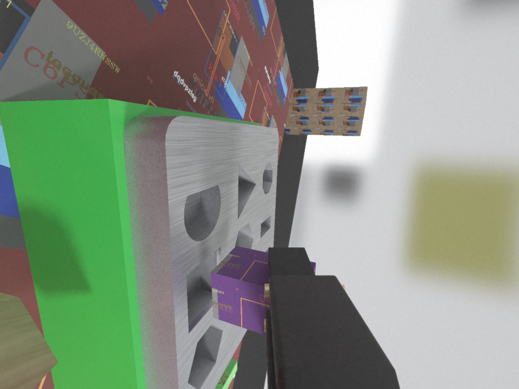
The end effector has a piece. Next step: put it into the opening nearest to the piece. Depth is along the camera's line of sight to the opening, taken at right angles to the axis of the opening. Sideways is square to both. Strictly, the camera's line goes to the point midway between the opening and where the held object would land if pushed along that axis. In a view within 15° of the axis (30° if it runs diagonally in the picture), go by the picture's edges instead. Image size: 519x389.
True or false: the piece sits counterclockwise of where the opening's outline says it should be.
True.
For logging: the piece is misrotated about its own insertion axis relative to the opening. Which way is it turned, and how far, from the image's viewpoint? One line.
counterclockwise 4 degrees
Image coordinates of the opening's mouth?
(206, 286)
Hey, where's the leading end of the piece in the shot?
(225, 279)
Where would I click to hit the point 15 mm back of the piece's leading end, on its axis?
(248, 285)
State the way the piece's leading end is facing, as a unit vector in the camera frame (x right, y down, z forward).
[-0.93, -0.11, 0.36]
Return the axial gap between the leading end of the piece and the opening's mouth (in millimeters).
10.6 mm
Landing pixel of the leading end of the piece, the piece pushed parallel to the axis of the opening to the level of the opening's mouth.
(209, 275)
